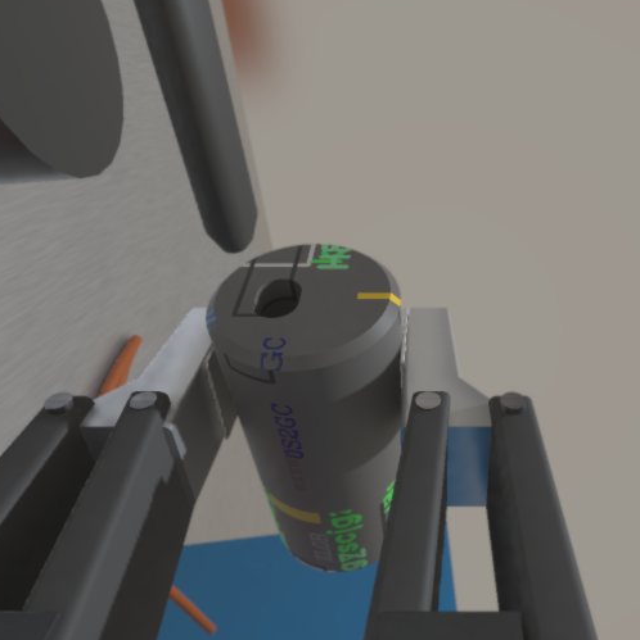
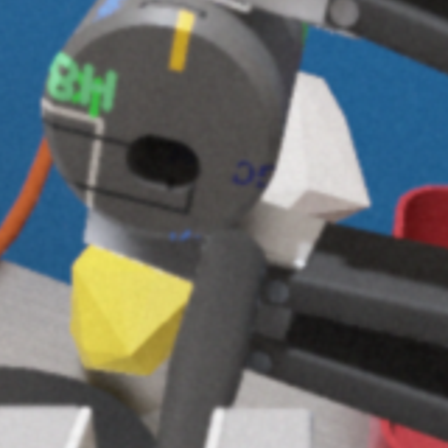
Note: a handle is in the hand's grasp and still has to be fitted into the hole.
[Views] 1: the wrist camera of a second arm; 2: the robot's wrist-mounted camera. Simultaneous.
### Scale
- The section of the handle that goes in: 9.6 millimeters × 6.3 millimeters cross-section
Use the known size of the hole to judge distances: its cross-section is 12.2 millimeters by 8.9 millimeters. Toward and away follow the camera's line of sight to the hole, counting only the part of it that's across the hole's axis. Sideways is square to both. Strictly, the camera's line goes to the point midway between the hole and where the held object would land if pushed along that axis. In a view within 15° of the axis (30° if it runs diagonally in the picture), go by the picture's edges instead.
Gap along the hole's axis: 24 mm
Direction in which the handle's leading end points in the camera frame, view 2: [0.01, -0.56, 0.83]
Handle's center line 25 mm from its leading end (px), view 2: x=217, y=323

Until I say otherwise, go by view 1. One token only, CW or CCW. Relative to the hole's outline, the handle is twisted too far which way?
CW

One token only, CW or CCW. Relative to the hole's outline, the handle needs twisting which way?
CCW

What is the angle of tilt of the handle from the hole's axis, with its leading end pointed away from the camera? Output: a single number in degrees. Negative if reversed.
0
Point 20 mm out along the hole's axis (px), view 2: x=142, y=214
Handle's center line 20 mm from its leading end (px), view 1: x=203, y=117
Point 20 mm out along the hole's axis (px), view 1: x=257, y=210

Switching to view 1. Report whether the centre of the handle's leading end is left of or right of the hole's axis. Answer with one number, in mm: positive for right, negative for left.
-4

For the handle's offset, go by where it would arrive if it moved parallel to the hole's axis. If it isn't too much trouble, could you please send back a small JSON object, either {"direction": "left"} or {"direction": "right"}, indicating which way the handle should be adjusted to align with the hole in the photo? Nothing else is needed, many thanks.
{"direction": "right"}

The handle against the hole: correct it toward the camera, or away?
away

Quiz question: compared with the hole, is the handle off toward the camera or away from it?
Toward it
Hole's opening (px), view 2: x=163, y=163
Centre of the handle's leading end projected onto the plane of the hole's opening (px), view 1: x=266, y=350
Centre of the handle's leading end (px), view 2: x=238, y=242
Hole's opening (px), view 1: x=277, y=297
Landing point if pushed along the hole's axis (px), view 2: x=253, y=181
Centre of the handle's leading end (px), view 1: x=237, y=242
